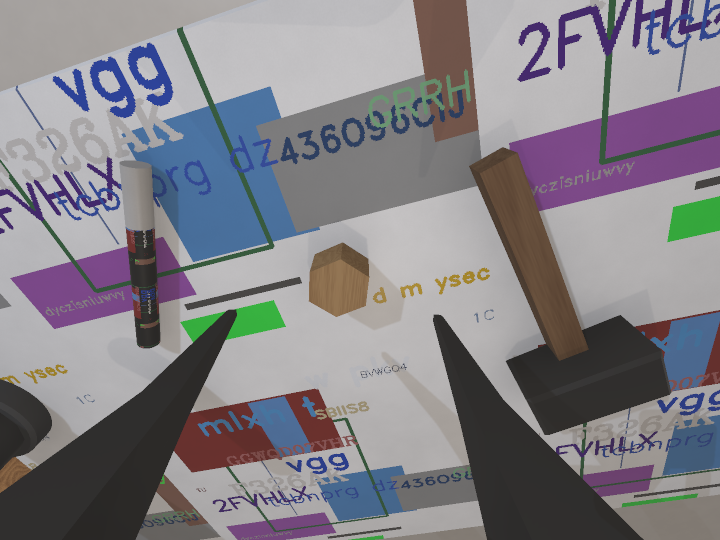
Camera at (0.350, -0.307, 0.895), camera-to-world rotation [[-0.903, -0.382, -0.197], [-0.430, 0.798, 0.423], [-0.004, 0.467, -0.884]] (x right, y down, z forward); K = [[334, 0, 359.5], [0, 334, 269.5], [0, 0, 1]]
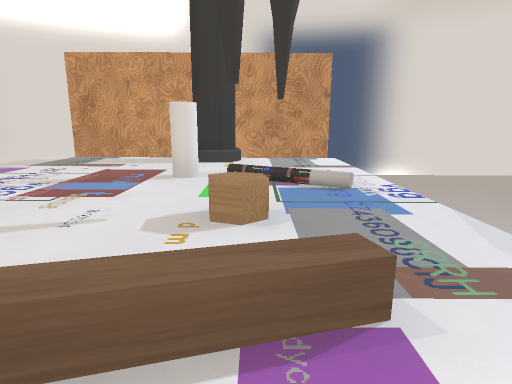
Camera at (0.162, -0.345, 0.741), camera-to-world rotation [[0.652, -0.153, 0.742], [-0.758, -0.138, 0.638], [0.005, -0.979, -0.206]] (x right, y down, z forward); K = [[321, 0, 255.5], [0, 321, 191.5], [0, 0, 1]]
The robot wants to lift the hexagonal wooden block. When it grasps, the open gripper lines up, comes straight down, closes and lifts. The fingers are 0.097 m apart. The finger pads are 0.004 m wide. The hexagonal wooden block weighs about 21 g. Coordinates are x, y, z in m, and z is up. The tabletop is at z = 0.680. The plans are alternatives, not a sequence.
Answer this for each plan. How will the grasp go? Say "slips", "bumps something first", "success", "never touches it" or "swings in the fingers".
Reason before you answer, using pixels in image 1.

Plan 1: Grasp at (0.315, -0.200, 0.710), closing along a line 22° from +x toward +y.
Open fingertips: (264, 284) and (414, 292)
Their height above the table: 0.030 m
Way in: clear.
Between the pads: nothing. They close 0.002 m short of it.
Answer: never touches it

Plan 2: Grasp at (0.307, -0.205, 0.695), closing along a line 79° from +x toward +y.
Open fingertips: (315, 322) and (399, 221)
Their height above the table: 0.015 m
Way in: clear.
The fingers overlap it by 0.012 m from their tips.
Width at the pads: 0.038 m
Once gripped, the pads press on it head-on.
Weight: about 21 g
Center of mass: (339, 279), 0.006 m horizontally from the middle of where it's gripped
The pads can hold that.
Answer: success
